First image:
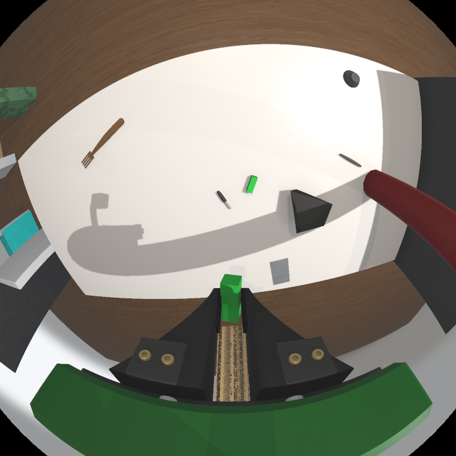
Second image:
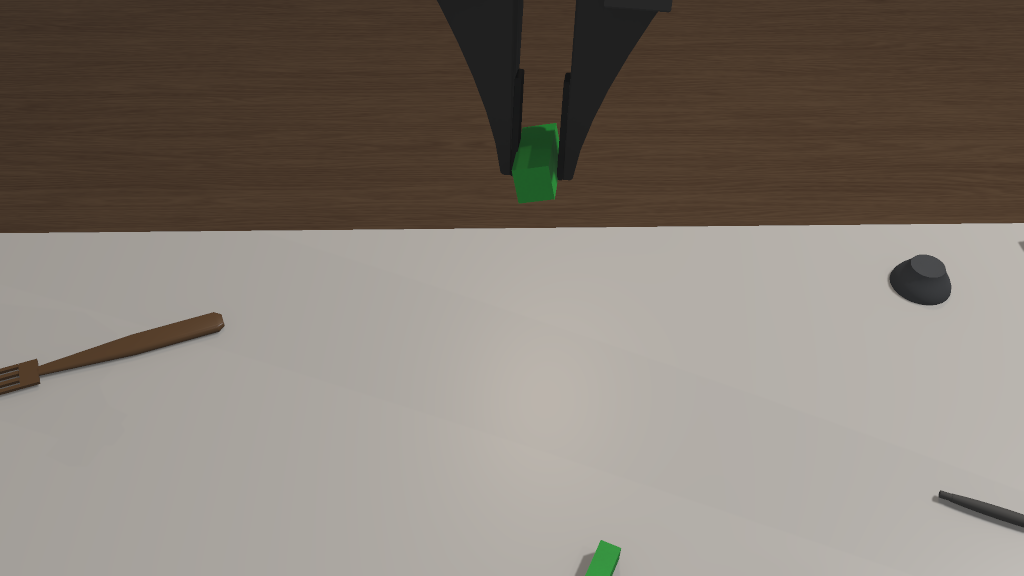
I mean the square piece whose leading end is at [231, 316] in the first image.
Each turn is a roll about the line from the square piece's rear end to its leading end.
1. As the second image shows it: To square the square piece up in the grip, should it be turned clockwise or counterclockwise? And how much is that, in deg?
Clockwise, 13.3°

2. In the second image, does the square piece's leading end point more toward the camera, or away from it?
Toward
